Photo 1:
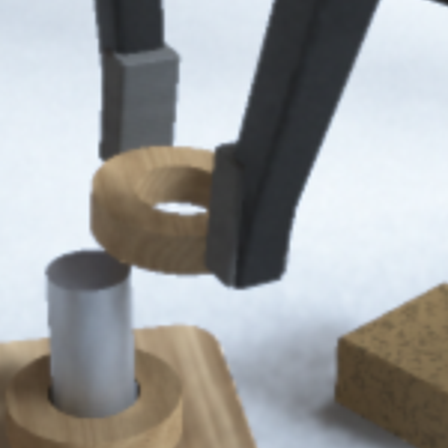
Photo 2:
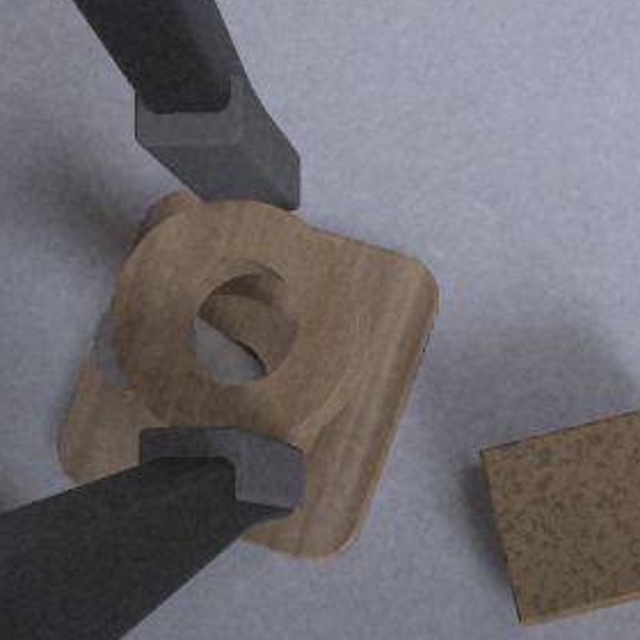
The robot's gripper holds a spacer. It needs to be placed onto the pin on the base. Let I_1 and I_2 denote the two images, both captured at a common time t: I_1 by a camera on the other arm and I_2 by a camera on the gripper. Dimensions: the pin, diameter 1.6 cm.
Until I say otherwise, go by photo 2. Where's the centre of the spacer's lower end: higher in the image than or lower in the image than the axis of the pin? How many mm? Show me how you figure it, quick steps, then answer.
Leading end at (254, 334), pin at (144, 341)
Gap along the axis ≈ 4.3 mm
Pushed straight on, it lands at (265, 343)
Its miss has a component of 3.1 px toward the bottom of the picture
Scale that way ≈ 6.39 px/mm
Offset = 3.1 / 6.39 = 0.5 mm
Answer: Lower, 0.5 mm
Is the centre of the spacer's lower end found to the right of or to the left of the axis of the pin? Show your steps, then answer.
Leading end at (254, 334), pin at (144, 341)
Gap along the axis ≈ 4.3 mm
Pushed straight on, it lands at (265, 343)
Its miss has a component of 121.2 px to the right
Scale that way ≈ 6.44 px/mm
Offset = 121.2 / 6.44 = 18.8 mm
Answer: Right
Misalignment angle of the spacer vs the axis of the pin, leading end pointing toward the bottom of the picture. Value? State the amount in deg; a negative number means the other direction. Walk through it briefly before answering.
Leading end at (254, 334)
10 mm back along its center line: (229, 318)
If it were straight, that would be at (226, 312)
The difference has a component of 6.4 px toward the bottom of the picture
At about 7.04 px/mm, that's 6.4 / 7.04 = 0.9 mm
Its tail end leans asin(0.9 / 10) = 5° that way, so its leading end points toward the top of the picture
Answer: -5
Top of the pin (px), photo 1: (88, 269)
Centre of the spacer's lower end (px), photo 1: (178, 227)
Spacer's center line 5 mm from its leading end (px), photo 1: (180, 205)
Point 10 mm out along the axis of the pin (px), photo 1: (86, 222)
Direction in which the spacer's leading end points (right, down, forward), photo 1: [-0.09, 0.87, 0.48]
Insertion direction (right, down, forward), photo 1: [0.00, 0.90, 0.43]
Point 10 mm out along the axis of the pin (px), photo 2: (109, 320)
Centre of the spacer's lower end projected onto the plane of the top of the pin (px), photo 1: (179, 247)
